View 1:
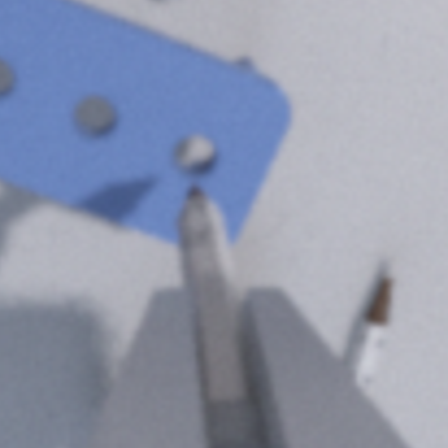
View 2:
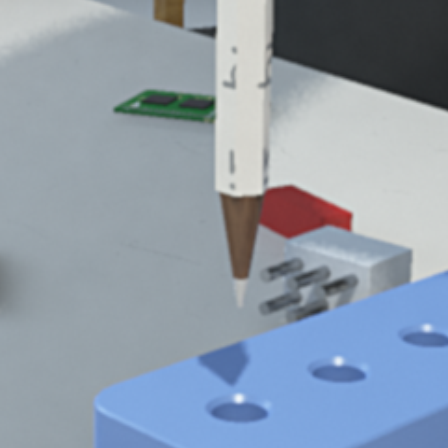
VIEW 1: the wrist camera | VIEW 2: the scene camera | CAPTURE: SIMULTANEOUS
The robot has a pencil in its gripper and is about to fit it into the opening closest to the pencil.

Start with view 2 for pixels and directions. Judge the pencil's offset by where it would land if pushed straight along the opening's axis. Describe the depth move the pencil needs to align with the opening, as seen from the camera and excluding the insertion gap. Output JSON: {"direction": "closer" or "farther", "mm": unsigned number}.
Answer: {"direction": "closer", "mm": 1.0}

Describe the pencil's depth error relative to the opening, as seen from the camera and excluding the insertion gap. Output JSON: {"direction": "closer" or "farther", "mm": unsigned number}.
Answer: {"direction": "farther", "mm": 1.0}

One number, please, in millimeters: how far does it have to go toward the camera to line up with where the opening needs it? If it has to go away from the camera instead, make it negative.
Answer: +1.0 mm
